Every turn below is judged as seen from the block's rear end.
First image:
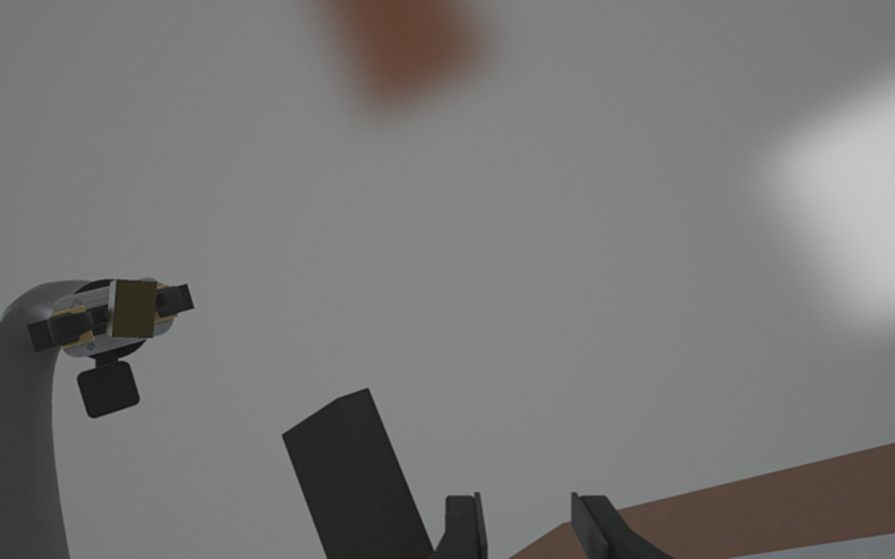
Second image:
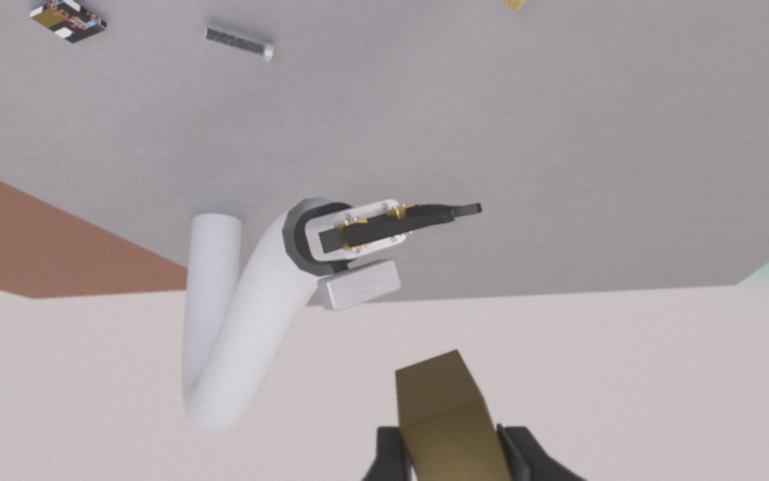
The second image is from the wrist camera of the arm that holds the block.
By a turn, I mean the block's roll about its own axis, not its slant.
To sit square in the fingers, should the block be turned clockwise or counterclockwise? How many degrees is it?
clockwise, 19 degrees
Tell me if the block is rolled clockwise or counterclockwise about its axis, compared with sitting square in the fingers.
counterclockwise
